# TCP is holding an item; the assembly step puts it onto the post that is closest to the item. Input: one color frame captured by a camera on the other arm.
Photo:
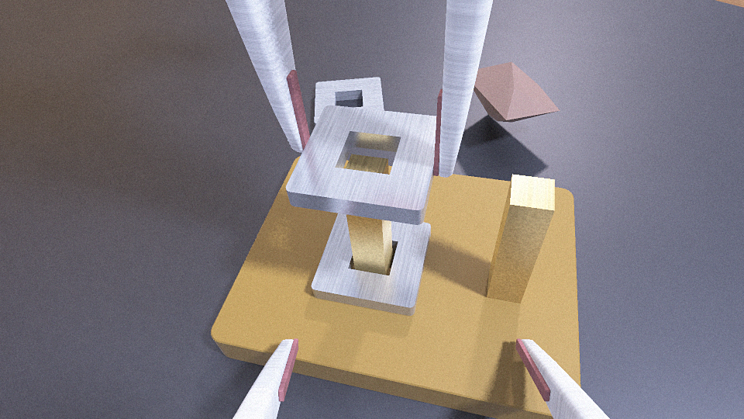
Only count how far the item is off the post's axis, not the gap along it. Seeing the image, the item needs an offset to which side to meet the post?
The left
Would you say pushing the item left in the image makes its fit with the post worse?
No
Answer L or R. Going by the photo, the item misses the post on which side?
R
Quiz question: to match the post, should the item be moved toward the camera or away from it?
Away from it
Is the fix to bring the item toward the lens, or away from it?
Away from the lens, 2.1 mm.
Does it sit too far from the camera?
No.
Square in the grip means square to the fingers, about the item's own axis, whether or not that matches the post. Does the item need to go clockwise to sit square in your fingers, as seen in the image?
Yes
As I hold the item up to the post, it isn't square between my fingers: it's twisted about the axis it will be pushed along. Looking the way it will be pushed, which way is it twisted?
Counterclockwise
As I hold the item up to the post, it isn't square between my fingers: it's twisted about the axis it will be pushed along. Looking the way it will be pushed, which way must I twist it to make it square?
Clockwise
